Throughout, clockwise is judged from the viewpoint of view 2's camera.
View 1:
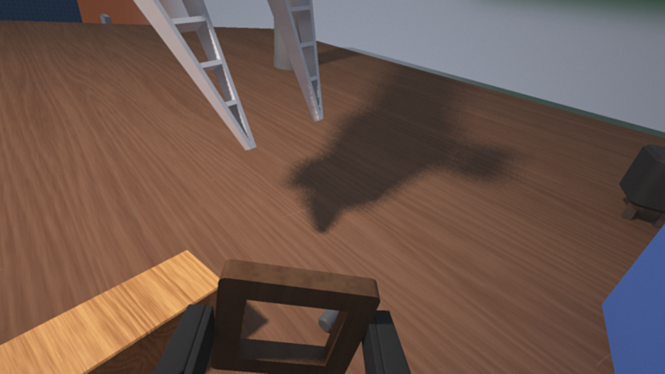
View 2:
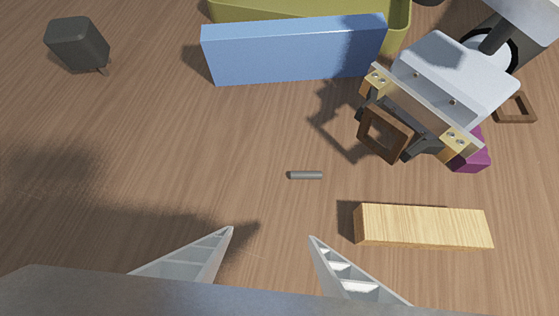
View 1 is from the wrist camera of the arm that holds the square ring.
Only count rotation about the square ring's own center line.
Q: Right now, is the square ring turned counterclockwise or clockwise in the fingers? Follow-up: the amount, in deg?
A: Counterclockwise, 8°
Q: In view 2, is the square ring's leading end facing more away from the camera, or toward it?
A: Toward
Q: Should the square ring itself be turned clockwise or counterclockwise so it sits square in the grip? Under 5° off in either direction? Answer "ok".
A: Clockwise
